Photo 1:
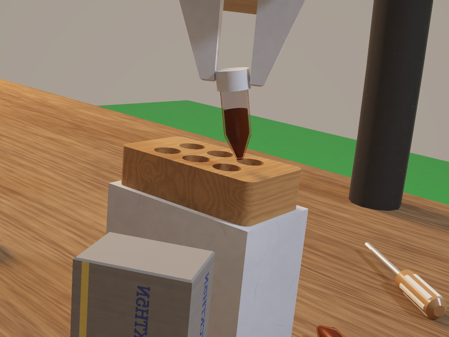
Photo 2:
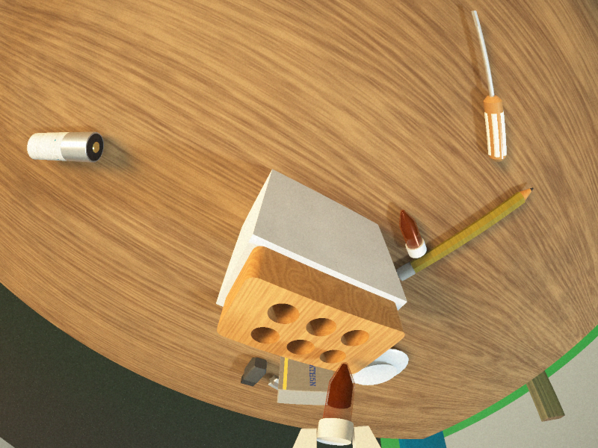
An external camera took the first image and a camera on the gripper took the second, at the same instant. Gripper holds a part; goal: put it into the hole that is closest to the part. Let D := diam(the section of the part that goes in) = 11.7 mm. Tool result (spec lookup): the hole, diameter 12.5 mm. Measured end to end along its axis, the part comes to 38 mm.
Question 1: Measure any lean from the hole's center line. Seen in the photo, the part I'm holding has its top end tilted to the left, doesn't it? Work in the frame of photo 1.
Yes

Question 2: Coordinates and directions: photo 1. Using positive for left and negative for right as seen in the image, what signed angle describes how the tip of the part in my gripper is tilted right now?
-10°

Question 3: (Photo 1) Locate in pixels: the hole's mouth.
[226, 167]

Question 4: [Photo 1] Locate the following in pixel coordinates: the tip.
[239, 159]

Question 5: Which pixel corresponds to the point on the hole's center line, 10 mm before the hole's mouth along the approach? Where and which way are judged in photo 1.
[229, 144]

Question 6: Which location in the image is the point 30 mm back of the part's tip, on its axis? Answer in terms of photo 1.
[233, 88]

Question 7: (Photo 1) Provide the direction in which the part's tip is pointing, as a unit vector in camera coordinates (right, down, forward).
[0.09, 0.96, 0.25]

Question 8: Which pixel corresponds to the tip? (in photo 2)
[344, 363]

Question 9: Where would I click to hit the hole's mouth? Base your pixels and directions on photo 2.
[332, 356]

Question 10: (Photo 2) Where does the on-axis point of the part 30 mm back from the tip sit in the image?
[336, 423]

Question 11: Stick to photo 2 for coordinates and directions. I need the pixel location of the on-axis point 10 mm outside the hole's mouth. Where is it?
[334, 375]

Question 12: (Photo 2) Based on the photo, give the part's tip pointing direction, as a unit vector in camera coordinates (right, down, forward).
[0.20, -0.53, 0.82]

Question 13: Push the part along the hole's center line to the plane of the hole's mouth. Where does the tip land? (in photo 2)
[343, 356]

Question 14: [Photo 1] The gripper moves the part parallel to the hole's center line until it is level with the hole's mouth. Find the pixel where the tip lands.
[238, 168]

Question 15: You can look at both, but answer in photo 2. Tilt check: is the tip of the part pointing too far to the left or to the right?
right

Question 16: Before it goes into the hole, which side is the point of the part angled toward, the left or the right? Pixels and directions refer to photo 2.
It's angled toward the right.
